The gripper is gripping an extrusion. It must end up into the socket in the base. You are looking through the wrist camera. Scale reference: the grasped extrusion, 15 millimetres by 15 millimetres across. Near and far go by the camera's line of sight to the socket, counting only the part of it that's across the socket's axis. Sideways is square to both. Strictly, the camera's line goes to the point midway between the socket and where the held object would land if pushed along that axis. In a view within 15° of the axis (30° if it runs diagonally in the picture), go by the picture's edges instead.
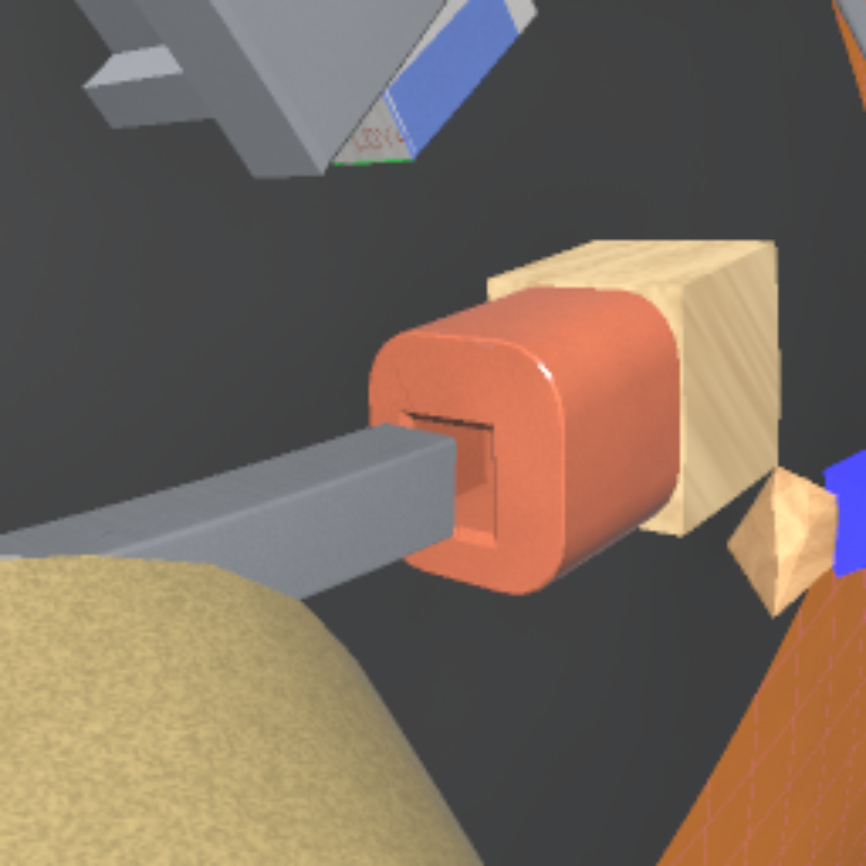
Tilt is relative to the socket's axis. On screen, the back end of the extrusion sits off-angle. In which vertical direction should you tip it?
Down
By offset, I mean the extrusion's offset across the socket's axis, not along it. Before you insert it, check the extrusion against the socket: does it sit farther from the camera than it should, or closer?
Closer
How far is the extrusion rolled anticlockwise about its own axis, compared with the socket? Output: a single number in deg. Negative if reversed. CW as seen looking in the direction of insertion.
-1.3
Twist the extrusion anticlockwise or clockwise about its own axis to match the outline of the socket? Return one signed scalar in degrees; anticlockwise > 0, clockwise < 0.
1.3
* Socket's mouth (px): (447, 478)
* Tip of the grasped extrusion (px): (416, 479)
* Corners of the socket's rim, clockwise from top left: (406, 421), (485, 434), (487, 537), (410, 519)
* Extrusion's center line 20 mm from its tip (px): (322, 514)
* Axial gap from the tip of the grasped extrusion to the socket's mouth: 9.8 mm
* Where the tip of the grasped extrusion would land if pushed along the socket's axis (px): (457, 460)
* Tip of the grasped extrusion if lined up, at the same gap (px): (405, 497)
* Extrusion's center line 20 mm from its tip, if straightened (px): (322, 521)
